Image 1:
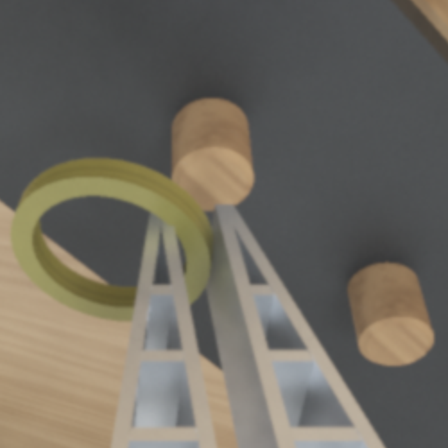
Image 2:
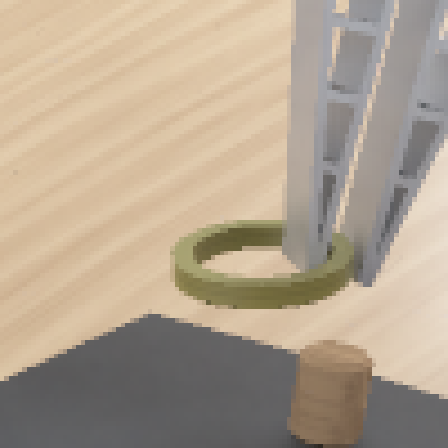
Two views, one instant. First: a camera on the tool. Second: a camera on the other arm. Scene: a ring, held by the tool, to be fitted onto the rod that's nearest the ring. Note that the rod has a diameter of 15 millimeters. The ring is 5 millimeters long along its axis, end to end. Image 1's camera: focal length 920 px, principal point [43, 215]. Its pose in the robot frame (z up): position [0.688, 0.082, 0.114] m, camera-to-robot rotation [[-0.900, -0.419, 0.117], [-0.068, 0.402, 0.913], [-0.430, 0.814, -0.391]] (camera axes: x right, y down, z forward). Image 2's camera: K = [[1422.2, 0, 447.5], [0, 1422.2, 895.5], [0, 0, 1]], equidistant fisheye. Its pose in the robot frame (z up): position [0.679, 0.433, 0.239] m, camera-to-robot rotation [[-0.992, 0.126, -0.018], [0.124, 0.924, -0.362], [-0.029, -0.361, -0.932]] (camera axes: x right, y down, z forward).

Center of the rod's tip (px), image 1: [212, 184]
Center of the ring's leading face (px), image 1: [114, 234]
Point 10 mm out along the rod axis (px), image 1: [214, 219]
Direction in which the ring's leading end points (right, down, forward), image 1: [0.26, -0.68, 0.69]
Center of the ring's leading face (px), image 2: [262, 273]
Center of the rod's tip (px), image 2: [337, 351]
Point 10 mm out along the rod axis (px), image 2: [345, 305]
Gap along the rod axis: 16 mm
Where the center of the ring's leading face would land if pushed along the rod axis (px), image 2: [252, 349]
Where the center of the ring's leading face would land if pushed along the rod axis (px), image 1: [118, 177]
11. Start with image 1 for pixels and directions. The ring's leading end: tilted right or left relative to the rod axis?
Right
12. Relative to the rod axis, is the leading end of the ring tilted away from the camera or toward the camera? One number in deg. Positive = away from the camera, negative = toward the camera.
-3.4
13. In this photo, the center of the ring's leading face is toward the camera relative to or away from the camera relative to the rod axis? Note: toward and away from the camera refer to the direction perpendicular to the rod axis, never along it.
Toward
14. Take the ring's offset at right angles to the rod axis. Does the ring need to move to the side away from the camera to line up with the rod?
Yes
